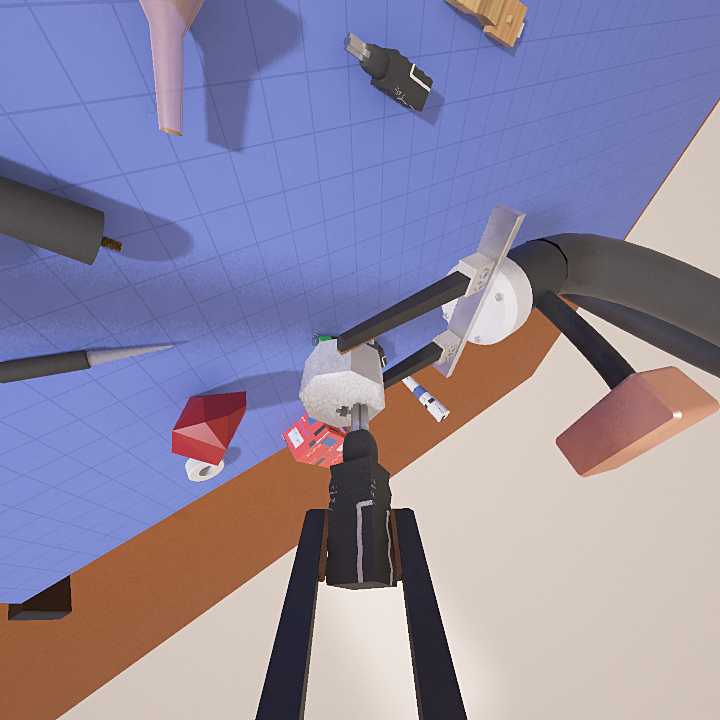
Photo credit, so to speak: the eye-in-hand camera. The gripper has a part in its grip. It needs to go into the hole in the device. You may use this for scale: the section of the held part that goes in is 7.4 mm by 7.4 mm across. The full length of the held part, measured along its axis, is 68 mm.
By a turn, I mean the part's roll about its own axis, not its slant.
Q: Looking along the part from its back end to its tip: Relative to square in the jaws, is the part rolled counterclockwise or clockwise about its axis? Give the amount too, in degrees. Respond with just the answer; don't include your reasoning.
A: Counterclockwise, 27°
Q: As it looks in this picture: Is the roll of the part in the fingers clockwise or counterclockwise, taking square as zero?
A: Counterclockwise
